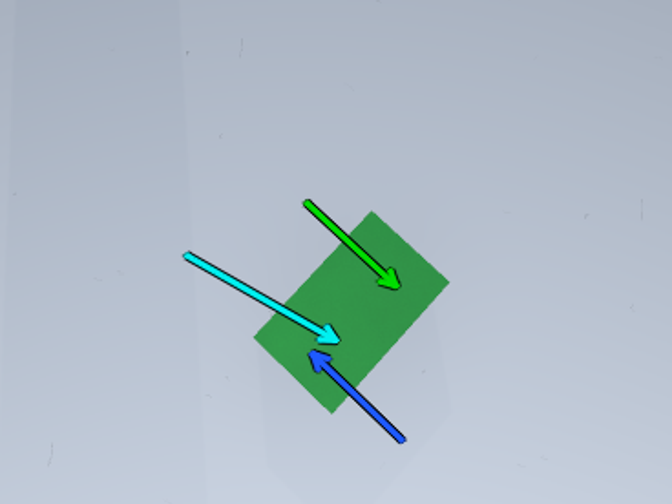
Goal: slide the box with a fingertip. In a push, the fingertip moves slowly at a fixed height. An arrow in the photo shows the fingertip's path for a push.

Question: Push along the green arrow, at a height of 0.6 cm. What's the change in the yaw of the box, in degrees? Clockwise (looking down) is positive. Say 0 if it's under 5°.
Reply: 39
